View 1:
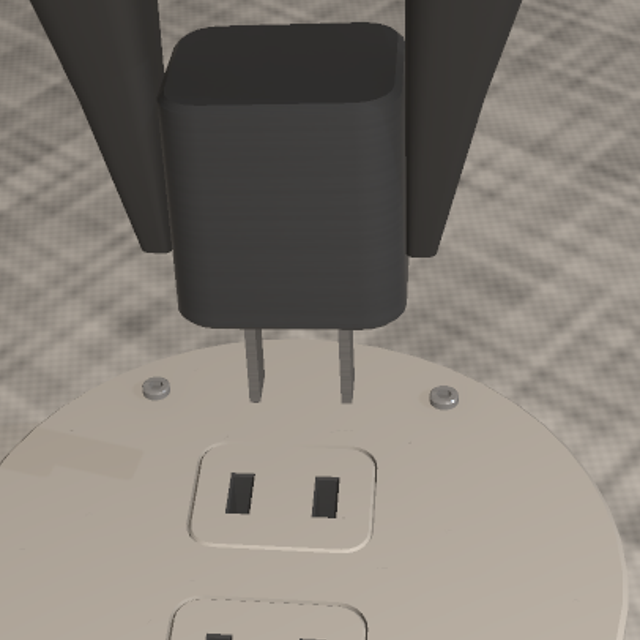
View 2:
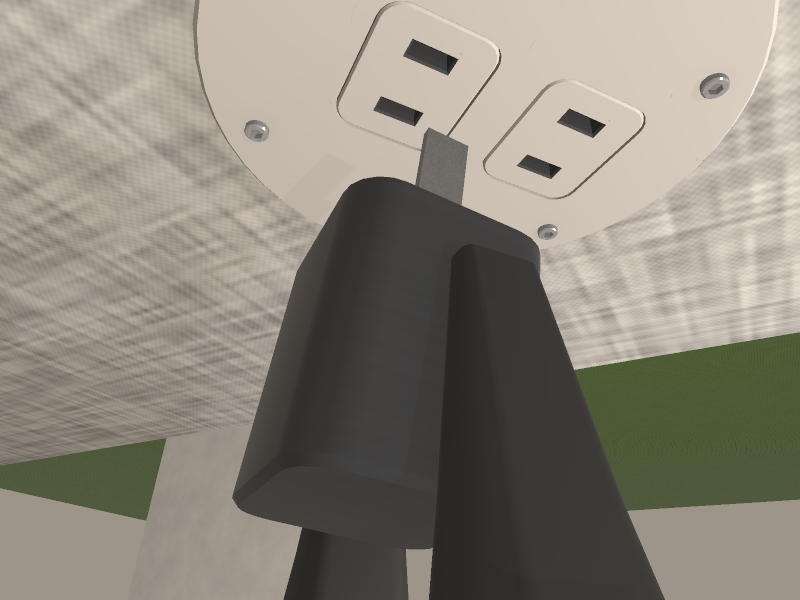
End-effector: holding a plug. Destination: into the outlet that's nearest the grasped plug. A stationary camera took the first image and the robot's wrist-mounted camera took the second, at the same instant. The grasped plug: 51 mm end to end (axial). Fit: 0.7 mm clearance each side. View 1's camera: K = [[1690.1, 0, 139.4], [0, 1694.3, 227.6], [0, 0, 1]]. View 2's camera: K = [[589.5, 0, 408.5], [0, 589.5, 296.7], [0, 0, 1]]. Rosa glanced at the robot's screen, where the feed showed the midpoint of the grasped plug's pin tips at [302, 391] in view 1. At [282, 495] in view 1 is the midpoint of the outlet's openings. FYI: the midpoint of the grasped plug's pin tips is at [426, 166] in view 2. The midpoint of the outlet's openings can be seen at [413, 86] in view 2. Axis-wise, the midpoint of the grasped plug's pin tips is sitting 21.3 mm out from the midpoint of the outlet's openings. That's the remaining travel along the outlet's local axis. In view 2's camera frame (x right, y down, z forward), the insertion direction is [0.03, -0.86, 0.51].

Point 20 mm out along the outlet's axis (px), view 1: [276, 394]
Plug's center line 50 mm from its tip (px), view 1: [282, 66]
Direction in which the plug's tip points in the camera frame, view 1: [0.10, 0.86, 0.50]
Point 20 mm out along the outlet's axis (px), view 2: [410, 173]
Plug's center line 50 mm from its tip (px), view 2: [369, 511]
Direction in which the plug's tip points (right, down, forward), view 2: [0.13, -0.84, 0.53]
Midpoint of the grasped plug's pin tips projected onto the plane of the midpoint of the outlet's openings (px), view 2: [427, 71]
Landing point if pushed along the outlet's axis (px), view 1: [308, 500]

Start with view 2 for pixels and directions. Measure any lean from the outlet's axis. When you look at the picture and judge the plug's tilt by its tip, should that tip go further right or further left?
The tip should go further left.

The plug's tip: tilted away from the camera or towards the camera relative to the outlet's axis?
Away

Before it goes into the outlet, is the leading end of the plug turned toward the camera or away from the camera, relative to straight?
away

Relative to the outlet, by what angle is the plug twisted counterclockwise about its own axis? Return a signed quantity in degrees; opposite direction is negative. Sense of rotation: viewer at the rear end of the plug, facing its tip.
0

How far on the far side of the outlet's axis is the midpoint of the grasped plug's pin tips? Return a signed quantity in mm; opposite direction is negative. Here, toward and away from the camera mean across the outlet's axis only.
-3

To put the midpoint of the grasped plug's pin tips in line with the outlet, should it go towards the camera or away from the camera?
Away

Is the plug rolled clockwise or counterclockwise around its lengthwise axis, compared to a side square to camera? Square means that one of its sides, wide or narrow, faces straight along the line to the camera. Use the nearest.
Clockwise

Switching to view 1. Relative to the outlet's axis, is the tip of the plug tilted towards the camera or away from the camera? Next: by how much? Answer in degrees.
Towards, 6 degrees

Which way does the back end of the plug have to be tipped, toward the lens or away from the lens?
Toward the lens
